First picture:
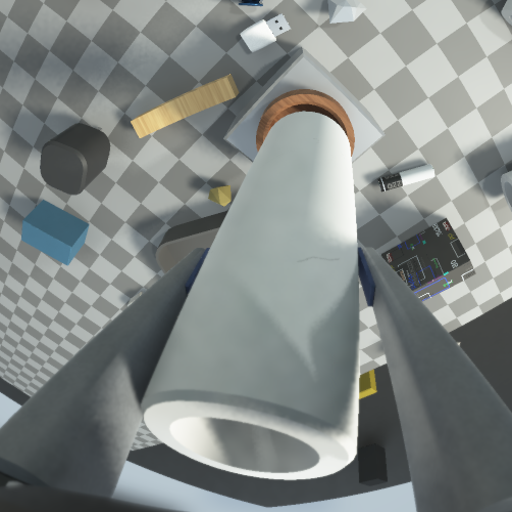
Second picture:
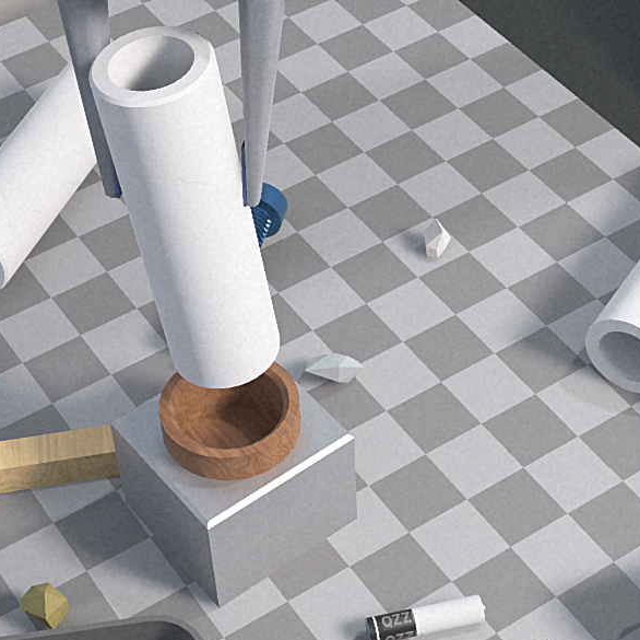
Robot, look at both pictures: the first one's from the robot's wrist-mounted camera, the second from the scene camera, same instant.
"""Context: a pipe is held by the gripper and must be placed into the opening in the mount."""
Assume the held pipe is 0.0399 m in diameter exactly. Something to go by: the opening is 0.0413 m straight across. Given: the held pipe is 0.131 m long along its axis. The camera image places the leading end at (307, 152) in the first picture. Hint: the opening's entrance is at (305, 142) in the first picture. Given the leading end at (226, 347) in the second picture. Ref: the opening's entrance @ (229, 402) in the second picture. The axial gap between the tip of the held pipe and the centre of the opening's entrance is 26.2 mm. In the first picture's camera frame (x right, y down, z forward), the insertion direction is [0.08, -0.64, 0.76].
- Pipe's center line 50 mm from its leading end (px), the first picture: (295, 208)
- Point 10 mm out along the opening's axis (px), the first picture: (305, 148)
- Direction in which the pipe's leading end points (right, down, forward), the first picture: [0.18, -0.65, 0.74]
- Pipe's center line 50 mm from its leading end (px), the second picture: (200, 249)
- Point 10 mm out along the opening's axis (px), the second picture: (226, 385)
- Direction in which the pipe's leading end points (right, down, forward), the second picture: [0.13, 0.68, 0.72]
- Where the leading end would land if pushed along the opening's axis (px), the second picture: (231, 394)
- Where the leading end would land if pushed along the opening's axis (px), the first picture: (305, 134)

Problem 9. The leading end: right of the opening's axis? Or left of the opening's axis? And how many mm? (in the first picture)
Right, 0.5 mm

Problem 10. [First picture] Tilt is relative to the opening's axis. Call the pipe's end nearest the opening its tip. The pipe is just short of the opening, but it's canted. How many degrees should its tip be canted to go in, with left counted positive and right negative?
+6°

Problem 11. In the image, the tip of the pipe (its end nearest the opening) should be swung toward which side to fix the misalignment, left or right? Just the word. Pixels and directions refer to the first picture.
left

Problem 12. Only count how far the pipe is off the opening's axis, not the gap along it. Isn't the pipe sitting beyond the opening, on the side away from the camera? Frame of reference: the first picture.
No

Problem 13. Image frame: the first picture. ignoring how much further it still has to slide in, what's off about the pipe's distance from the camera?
it's too close

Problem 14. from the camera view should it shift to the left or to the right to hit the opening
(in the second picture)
to the left

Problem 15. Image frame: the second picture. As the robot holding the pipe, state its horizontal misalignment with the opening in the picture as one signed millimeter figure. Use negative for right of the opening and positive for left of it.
-1.3 mm
